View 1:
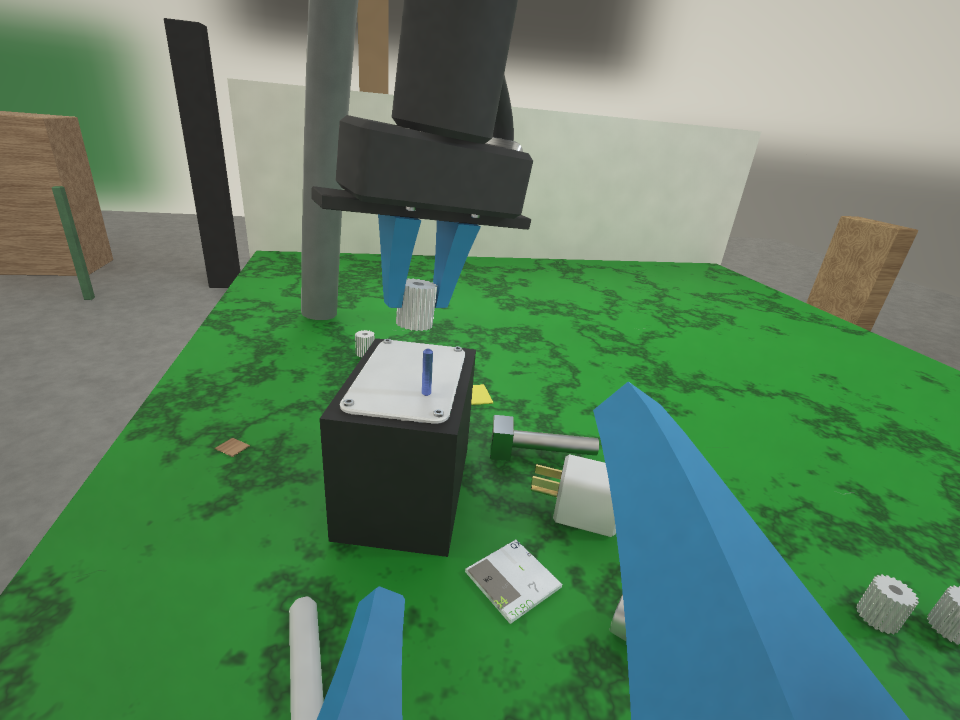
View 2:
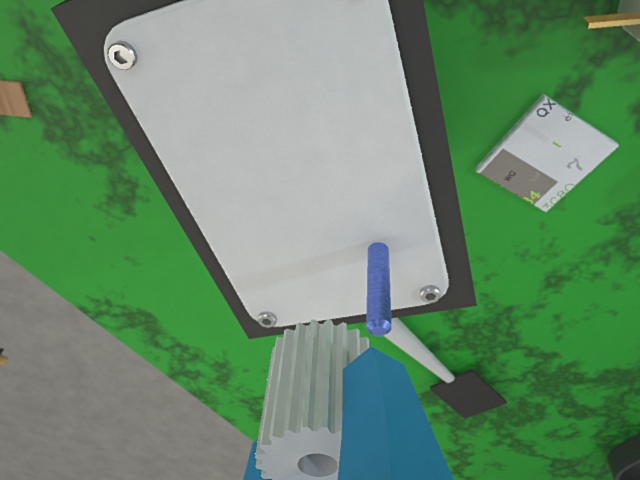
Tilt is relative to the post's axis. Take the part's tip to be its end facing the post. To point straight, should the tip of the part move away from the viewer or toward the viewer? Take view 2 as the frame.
toward
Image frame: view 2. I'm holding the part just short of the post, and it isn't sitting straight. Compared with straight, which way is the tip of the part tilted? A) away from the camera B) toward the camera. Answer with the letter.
A
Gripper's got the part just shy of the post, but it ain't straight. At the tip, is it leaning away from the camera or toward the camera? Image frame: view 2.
Away
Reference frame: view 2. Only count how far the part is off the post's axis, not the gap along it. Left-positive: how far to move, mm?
-11.2 mm
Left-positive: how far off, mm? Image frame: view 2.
11.2 mm
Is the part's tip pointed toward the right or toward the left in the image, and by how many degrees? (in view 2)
Toward the left, 2.4°
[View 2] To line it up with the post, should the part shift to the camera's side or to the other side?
the other side
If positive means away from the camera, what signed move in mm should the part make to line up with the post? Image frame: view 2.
+4.2 mm
